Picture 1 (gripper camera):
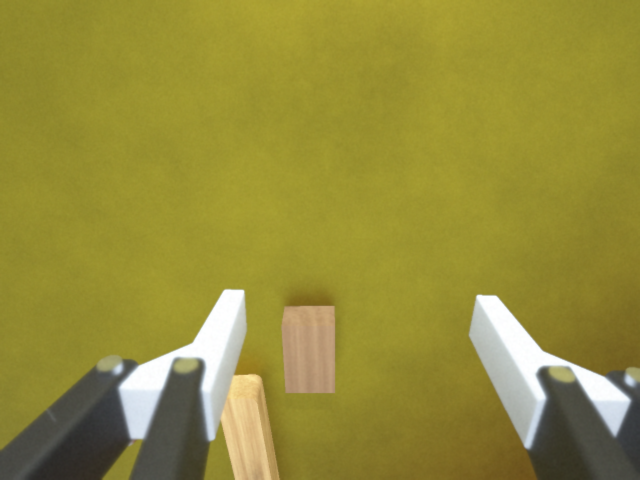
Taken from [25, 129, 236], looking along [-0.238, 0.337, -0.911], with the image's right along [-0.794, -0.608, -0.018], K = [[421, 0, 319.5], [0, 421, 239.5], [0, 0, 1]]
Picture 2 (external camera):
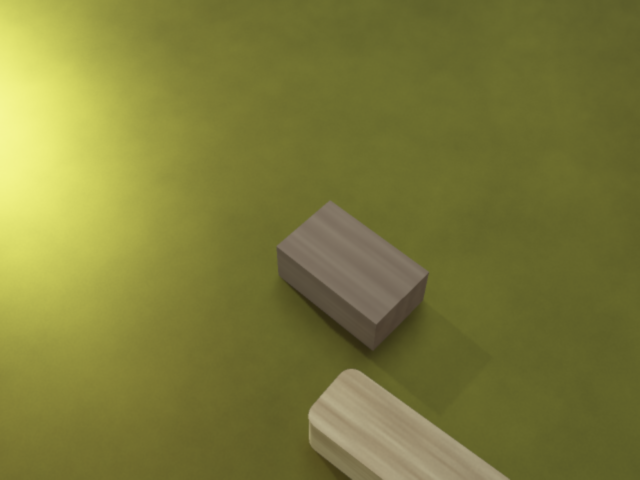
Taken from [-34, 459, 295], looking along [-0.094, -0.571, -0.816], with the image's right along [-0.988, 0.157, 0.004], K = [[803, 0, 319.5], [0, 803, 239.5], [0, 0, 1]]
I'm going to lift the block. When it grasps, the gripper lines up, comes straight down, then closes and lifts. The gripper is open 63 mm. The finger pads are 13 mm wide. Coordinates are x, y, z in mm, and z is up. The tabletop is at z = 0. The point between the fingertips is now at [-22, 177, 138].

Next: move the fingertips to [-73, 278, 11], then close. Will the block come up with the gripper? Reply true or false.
true

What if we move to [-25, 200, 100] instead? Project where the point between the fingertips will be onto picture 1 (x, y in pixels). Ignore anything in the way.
[317, 300]

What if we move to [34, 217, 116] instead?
[141, 266]

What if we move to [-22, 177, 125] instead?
[355, 289]

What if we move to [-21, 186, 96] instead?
[332, 265]

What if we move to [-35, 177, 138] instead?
[393, 337]

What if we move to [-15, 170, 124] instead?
[350, 260]

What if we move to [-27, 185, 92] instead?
[345, 267]

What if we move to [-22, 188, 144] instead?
[332, 354]
